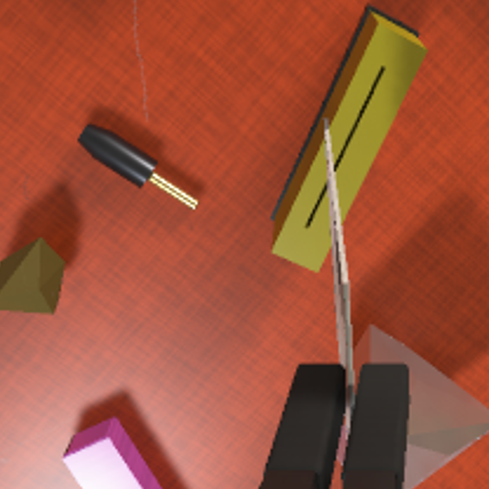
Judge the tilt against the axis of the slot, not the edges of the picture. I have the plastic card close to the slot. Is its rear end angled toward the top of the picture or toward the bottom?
Bottom
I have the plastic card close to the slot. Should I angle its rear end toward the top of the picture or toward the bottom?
Top
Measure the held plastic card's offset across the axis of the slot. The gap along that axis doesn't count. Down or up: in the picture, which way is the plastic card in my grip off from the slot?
down
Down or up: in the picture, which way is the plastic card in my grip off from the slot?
down
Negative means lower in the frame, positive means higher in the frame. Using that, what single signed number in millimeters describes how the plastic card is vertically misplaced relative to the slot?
-5.6 mm
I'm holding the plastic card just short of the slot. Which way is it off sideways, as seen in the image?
Left.
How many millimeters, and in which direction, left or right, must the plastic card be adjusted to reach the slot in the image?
5.2 mm, right
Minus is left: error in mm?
-5.2 mm
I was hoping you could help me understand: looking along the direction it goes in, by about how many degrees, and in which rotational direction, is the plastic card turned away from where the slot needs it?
28° counterclockwise
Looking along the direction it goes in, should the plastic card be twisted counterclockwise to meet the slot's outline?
No.
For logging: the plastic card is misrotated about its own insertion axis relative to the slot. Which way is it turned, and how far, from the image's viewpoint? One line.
counterclockwise 28 degrees
